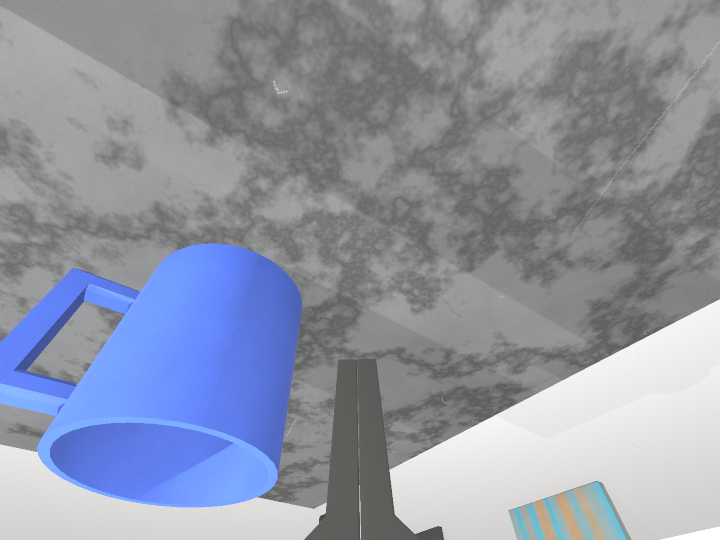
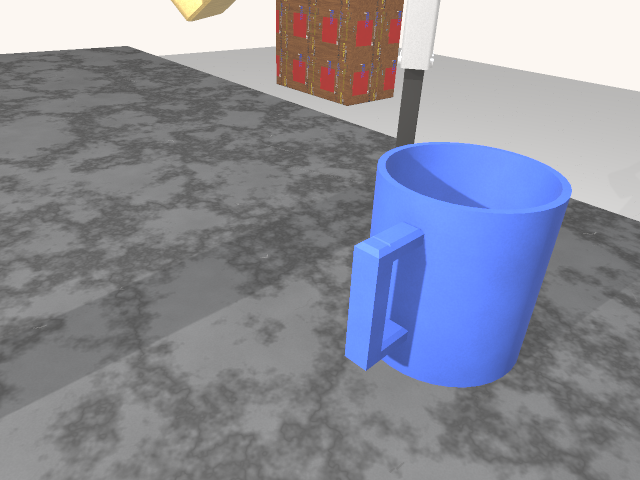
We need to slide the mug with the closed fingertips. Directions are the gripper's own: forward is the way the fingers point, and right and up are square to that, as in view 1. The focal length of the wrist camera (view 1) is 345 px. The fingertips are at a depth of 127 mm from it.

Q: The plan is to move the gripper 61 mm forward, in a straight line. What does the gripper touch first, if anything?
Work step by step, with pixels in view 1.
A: Path of the gripper's tip: (357, 367) to (355, 264)
Height above the table: 66 mm to 5 mm
Nothing is in the way.
Answer: Nothing
